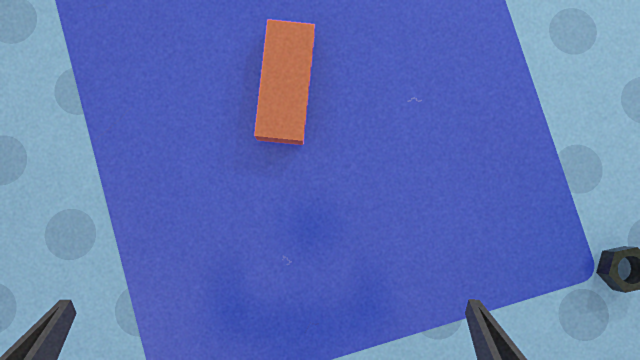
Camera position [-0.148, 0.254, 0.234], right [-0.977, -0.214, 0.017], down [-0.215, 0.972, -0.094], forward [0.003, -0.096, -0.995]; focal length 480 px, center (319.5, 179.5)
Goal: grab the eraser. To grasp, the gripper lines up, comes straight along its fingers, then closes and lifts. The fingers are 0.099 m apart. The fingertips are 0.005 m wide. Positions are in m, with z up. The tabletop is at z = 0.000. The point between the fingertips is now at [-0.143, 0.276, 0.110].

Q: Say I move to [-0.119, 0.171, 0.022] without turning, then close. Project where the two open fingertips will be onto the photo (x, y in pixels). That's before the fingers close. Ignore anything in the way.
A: [180, 32] and [397, 34]

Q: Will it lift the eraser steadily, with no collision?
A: No
